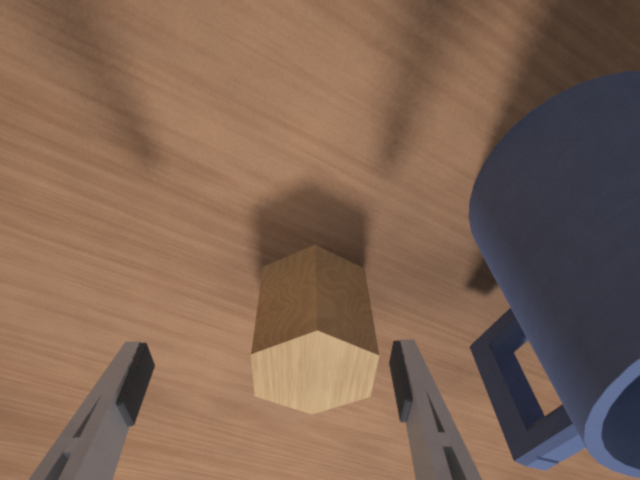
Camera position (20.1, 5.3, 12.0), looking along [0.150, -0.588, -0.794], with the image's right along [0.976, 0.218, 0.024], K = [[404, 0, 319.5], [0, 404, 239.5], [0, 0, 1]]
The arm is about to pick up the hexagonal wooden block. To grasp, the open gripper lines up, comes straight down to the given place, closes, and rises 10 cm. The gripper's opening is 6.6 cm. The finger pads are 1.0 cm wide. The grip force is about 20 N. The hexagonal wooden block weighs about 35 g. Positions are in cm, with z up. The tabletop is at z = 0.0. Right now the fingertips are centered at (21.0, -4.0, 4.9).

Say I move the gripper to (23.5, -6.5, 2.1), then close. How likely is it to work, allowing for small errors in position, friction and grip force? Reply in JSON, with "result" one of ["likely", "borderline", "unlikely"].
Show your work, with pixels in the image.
Open fingertips: (244, 339) and (417, 337)
Their height above the table: 2.1 cm
Way in: clear.
The fingers overlap it by 2.0 cm from their tips.
Width at the pads: 4.0 cm
Once gripped, the pads press on it head-on.
Weight: about 35 g
Center of mass: (313, 328), 0.6 cm horizontally from the middle of where it's gripped
The pads can hold that.
Answer: {"result": "likely"}

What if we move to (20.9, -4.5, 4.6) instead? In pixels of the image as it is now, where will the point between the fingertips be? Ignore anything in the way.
(265, 354)

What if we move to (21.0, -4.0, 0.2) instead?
(281, 247)
